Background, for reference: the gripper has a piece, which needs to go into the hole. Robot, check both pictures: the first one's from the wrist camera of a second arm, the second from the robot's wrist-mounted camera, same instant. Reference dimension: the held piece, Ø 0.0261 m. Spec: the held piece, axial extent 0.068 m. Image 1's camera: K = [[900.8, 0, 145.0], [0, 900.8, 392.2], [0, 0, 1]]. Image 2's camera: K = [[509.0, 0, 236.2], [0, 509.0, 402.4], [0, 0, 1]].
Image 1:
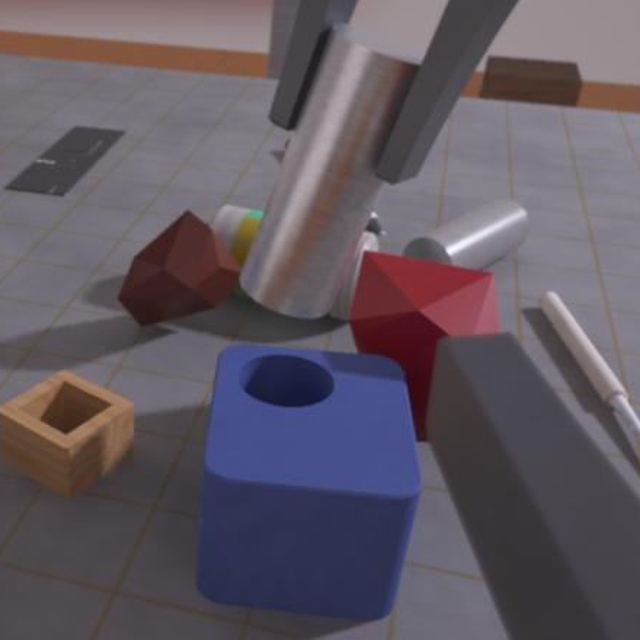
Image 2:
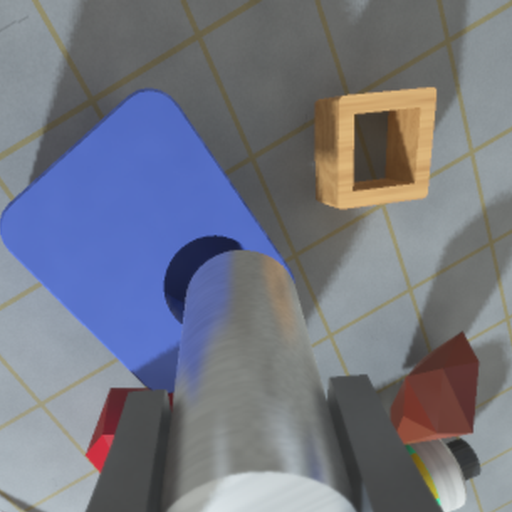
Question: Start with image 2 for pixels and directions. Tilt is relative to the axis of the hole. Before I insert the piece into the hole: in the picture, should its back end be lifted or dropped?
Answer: Lifted
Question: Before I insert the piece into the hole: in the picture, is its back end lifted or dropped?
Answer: Dropped
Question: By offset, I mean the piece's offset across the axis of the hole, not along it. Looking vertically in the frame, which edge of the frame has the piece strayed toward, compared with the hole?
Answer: The top edge
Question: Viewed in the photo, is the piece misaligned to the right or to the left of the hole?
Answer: Right
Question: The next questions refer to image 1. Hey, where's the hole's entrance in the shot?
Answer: (285, 379)
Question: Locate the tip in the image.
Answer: (284, 292)
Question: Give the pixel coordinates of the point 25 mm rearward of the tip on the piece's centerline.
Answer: (318, 210)
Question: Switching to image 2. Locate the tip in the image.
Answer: (241, 304)
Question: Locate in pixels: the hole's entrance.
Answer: (213, 287)
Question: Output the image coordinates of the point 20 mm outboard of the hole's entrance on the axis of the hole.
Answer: (228, 307)
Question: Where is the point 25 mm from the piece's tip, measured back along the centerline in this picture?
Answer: (245, 362)
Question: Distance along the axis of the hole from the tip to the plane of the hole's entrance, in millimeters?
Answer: 30 mm
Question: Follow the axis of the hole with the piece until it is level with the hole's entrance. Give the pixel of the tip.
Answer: (217, 273)
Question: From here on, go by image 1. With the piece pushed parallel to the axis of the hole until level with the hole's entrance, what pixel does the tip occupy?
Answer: (274, 383)
